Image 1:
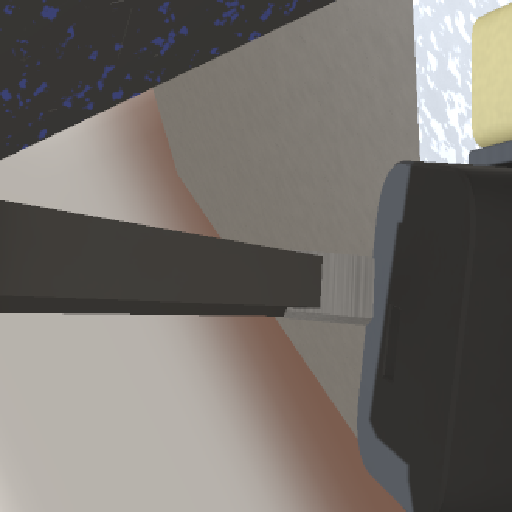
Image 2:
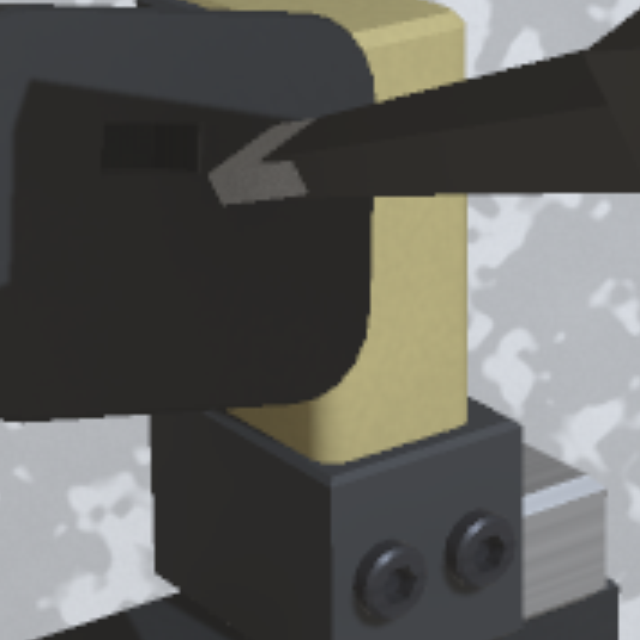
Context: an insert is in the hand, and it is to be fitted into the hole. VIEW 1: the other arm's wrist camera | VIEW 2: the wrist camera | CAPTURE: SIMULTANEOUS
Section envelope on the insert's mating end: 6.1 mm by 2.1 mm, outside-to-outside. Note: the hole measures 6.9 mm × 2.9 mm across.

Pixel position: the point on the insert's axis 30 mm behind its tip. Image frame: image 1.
[52, 261]

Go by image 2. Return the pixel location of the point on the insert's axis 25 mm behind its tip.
[540, 122]

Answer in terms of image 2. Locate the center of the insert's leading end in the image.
[247, 165]

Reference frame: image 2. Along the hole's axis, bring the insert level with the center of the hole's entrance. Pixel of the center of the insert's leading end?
[220, 162]

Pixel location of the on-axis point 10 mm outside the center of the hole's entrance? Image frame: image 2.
[251, 158]

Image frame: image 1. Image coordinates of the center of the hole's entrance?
[391, 343]

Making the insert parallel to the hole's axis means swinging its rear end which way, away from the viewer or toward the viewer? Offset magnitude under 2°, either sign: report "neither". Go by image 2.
neither

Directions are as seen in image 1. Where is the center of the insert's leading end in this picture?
[371, 291]

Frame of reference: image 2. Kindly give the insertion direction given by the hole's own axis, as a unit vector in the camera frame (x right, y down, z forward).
[-0.53, -0.01, 0.85]

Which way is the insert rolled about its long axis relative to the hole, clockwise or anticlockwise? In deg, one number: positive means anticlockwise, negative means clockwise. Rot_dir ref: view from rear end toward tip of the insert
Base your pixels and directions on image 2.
29

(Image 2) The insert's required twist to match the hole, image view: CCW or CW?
CW

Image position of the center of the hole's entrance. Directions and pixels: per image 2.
[152, 148]

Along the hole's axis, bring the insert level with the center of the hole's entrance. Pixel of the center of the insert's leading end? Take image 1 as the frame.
[399, 292]

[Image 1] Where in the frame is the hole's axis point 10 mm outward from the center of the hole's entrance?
[288, 339]

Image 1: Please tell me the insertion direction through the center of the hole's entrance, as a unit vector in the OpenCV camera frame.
[0.99, 0.04, 0.14]

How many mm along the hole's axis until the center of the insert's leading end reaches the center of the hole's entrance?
2.7 mm

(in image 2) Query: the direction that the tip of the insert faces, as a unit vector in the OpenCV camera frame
[-0.55, 0.14, 0.82]

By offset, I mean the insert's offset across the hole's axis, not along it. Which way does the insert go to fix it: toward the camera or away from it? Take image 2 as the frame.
Toward the camera, 5.1 mm.

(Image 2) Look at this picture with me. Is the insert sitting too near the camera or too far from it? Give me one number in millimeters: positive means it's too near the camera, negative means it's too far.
-5.1 mm

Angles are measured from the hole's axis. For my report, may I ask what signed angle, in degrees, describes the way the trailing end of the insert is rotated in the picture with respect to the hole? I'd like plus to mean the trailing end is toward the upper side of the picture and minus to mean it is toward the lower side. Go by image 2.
+9°

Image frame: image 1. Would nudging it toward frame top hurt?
Yes

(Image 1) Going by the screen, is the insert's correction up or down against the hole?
The correction is down on the screen.
